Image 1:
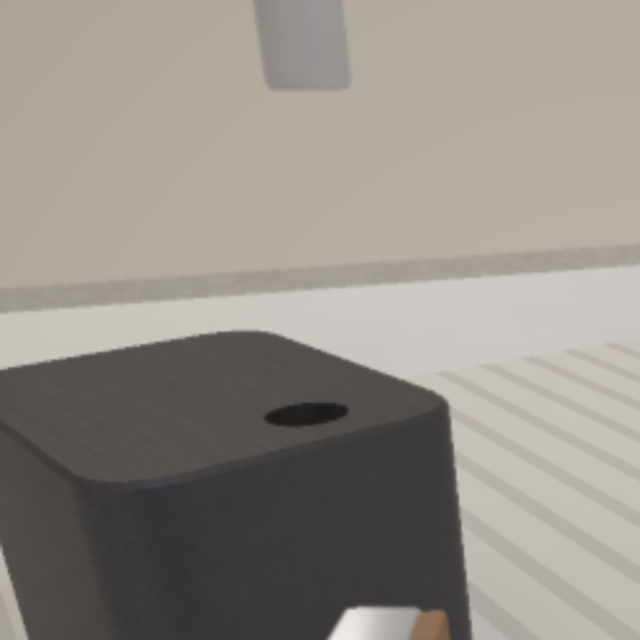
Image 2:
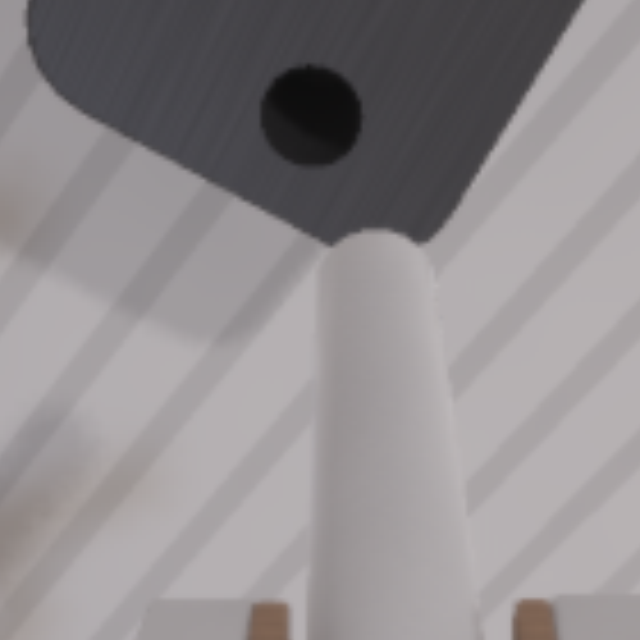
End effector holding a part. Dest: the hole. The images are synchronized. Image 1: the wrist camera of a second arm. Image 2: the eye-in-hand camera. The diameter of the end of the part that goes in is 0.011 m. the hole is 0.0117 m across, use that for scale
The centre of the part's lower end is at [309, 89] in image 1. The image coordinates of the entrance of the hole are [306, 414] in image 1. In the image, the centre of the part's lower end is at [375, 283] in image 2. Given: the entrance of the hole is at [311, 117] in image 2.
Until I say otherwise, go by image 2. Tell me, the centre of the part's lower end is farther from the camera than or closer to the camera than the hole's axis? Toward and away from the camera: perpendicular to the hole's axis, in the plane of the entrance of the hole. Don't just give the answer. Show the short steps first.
Image 2: tip at [375, 283], hole at [311, 117]
Image 1: tip at [309, 89], hole at [306, 414]
Let g be the gap along the axis, d the offset away from image 2's camera, and s the offset to the right in image 2
s ≈ 7.6 mm
In image 2 it looks 13.8 mm out along the axis: 0.29 g + 0.95 d - 0.07 s = 13.8
In image 1 it looks 41.2 mm out along the axis: 0.96 g - 0.18 d + 0.21 s = 41.2
Solving: g = 41.7 mm, d = 2.4 mm
=> Farther

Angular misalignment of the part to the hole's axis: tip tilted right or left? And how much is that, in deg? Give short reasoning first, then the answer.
Tip at [375, 283]
50 mm back along its center line: [391, 577]
If it were straight, that would be at [373, 577]
The difference has a component of 17.2 px right
At about 15.16 px/mm, that's 17.2 / 15.16 = 1.1 mm
Its back end leans asin(1.1 / 50) = 1° that way, so its tip points left
=> 1 deg left
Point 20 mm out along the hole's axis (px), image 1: [283, 269]
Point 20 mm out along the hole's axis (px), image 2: [304, 175]
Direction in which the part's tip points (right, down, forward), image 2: [-0.03, -0.55, 0.83]
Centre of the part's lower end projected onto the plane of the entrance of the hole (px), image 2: [376, 142]
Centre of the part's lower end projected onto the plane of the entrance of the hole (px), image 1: [352, 401]

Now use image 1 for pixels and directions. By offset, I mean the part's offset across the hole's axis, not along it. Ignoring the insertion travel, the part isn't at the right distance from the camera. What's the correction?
Bring it closer to the camera.

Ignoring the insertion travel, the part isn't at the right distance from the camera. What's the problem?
It's too far from the camera.
